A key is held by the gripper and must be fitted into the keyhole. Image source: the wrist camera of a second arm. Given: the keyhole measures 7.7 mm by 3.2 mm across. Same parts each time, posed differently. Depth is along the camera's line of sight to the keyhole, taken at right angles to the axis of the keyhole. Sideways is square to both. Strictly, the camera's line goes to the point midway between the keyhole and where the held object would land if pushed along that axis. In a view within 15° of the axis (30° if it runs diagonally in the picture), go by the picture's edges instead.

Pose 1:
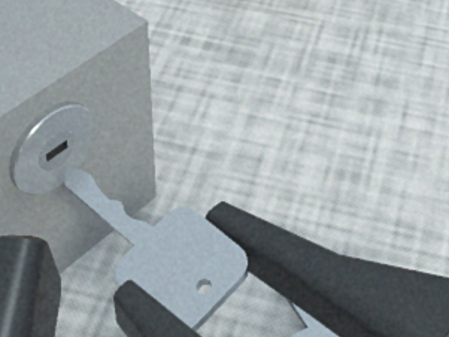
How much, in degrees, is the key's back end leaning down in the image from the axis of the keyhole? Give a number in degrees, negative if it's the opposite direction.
2.6
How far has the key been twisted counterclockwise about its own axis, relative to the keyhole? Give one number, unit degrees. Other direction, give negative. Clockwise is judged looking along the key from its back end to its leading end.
14.4
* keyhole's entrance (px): (56, 150)
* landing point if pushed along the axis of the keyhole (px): (50, 158)
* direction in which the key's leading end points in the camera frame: [-0.73, -0.51, 0.46]

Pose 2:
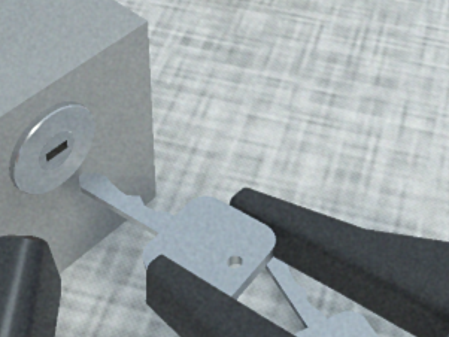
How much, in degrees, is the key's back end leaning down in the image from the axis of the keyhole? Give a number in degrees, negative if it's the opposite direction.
-5.8
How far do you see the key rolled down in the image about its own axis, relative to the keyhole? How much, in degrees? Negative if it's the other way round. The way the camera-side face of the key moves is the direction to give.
3.7
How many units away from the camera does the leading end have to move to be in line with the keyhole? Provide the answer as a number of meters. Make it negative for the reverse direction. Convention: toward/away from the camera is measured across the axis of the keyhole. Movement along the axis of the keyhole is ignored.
-0.001
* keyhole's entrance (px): (56, 150)
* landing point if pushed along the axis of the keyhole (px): (55, 156)
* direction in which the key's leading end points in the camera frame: [-0.80, -0.38, 0.46]
